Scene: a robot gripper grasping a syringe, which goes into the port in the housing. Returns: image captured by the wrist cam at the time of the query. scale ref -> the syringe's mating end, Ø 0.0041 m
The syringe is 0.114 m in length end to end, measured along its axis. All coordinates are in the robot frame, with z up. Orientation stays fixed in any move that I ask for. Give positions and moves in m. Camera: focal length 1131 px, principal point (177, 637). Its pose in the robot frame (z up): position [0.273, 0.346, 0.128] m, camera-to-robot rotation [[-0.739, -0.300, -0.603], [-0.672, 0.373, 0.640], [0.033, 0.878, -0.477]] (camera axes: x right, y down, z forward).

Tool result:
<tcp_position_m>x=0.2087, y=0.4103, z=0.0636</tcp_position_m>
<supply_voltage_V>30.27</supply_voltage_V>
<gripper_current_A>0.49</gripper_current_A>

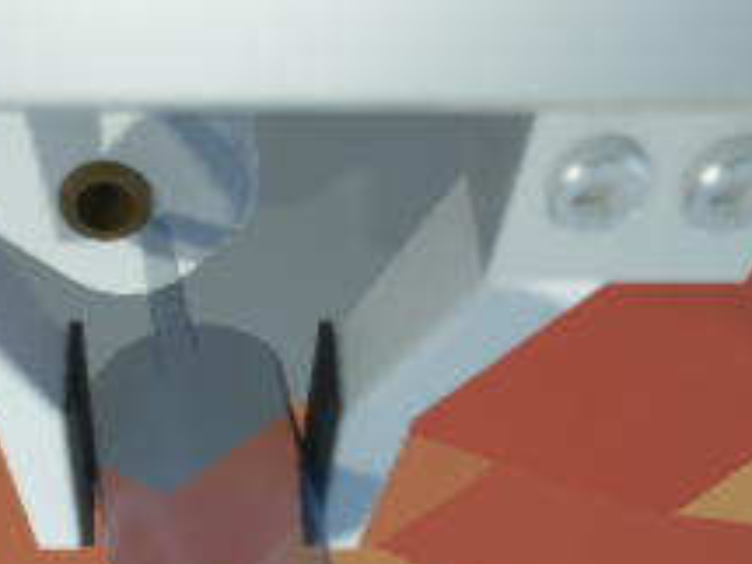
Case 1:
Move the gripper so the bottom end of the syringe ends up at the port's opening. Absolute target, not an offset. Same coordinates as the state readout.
x=0.2140, y=0.4117, z=0.0630
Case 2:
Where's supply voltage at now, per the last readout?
30.27 V
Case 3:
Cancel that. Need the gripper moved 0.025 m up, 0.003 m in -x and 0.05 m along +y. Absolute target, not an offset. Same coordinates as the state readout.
x=0.2057, y=0.4603, z=0.0886
